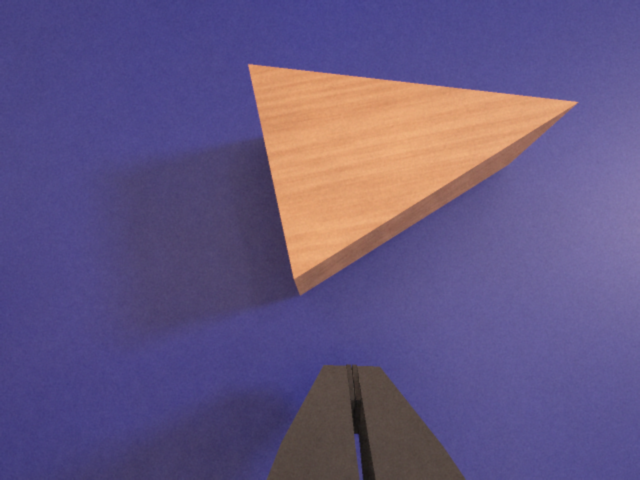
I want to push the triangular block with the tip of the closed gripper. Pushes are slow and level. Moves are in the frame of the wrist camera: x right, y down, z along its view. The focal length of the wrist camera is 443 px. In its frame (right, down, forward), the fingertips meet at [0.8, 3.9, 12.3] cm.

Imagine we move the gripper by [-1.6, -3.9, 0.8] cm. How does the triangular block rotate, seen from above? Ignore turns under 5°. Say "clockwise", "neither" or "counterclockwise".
clockwise

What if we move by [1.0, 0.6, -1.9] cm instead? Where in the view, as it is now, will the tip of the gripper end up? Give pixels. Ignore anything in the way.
[400, 432]
